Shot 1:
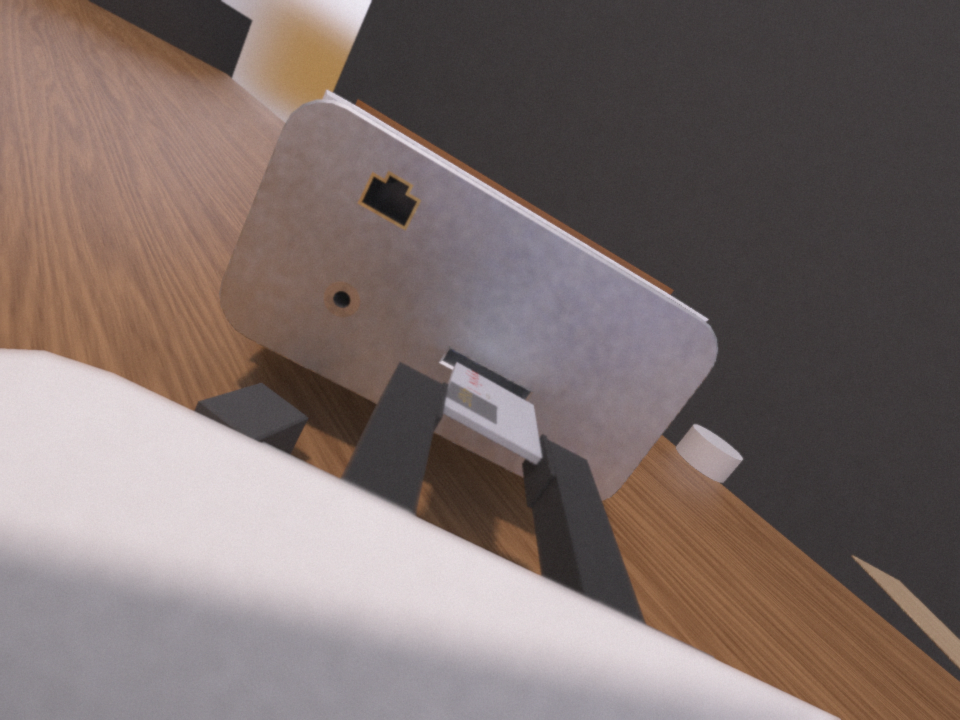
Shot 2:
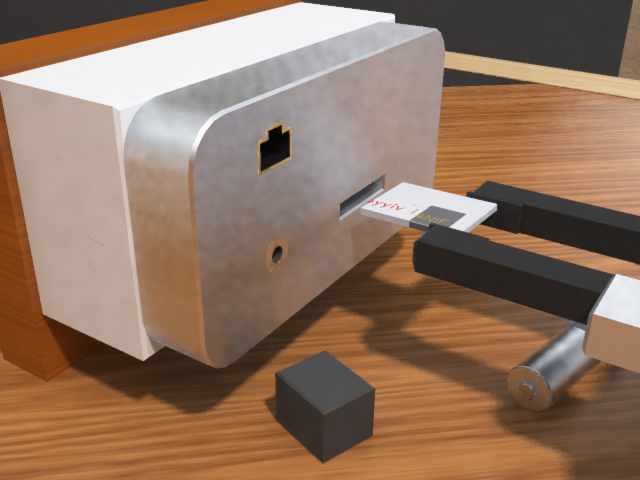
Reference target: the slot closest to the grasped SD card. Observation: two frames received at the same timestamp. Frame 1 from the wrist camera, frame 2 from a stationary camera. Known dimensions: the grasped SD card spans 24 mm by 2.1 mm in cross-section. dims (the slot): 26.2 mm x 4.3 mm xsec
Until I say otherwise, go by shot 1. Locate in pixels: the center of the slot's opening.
(487, 377)
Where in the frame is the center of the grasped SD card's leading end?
(493, 386)
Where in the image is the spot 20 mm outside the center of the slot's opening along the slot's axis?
(487, 407)
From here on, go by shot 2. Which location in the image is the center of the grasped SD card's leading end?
(382, 197)
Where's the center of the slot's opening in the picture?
(363, 196)
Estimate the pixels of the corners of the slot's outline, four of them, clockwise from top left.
(341, 204), (384, 176), (383, 188), (340, 218)
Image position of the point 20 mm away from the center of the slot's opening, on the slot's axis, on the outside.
(422, 212)
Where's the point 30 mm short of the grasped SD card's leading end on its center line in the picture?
(472, 220)
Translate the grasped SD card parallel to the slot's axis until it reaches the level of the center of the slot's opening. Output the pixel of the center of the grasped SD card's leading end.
(366, 193)
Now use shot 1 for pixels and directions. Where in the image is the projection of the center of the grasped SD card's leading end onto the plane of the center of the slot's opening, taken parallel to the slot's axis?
(493, 379)
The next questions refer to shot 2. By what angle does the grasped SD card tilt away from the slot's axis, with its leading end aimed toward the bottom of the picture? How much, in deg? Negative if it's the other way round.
0.6
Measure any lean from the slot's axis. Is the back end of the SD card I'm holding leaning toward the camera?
Yes.
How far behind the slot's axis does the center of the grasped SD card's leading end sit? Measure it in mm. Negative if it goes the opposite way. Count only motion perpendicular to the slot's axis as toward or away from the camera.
1.5
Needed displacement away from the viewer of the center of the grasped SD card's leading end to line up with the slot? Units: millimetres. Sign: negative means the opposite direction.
-1.5
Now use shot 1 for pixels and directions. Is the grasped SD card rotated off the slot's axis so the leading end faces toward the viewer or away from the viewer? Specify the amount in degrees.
Away, 4.1°
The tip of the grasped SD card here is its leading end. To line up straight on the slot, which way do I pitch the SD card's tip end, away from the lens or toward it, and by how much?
Toward the lens, 4.1°
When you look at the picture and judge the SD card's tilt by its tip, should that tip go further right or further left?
The tip should go further left.
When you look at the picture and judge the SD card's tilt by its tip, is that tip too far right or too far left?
The tip is too far right.
